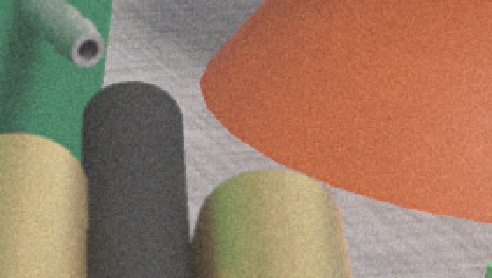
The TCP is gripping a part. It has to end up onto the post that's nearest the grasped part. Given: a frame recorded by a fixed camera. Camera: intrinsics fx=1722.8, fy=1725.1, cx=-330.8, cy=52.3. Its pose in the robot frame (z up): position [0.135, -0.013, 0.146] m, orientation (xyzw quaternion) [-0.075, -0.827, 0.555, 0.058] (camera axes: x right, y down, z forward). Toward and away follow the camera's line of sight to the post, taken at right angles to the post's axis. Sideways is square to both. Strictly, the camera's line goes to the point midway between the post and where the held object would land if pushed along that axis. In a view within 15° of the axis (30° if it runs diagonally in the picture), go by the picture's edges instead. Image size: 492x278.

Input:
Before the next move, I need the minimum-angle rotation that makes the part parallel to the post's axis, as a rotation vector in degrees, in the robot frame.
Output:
[11, 0, 23]
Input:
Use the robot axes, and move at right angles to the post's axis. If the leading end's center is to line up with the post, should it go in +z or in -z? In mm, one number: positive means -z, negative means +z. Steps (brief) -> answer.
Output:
Move down in the image ≈ -2.4 mm, along [0.67, 0.00, -0.74]
Move away from the camera ≈ -1.7 mm, along [-0.74, 0.00, -0.67]
z: -2.4 × -0.74 + -1.7 × -0.67 = 2.9 mm
=> -2.9
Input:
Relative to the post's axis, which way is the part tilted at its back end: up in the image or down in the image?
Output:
Down
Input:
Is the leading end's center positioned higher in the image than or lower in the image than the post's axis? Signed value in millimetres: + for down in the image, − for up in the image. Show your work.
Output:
Leading end at (131, 120), post at (88, 50)
Gap along the axis ≈ 13.3 mm
Pushed straight on, it lands at (82, 73)
Its miss has a component of 21.3 px down in the image
Scale that way ≈ 8.76 px/mm
Offset = 21.3 / 8.76 = 2.4 mm
=> 2.4
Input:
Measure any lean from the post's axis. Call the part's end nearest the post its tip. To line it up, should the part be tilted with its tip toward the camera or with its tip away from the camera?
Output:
Tilt it 10° with its tip toward the camera.
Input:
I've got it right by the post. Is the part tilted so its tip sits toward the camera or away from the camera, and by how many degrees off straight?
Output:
Tip away from the camera, 10°
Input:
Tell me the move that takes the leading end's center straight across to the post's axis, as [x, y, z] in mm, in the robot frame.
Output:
[-0.4, 0.0, 2.9]
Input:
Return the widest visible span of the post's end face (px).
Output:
36
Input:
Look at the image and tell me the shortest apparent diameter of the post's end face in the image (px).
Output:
30
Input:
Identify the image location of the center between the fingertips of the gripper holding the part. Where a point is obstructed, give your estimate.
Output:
(135, 236)
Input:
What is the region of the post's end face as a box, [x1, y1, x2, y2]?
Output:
[71, 33, 105, 66]
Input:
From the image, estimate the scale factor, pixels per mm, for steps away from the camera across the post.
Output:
7.4
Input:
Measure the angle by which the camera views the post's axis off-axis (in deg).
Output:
33
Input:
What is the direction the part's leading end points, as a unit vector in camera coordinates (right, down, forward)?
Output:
[0.21, -0.53, 0.82]
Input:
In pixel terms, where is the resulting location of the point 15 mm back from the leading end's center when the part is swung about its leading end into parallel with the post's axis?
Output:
(195, 181)
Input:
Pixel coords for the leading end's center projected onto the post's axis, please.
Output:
(138, 95)
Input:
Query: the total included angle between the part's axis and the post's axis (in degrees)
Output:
25
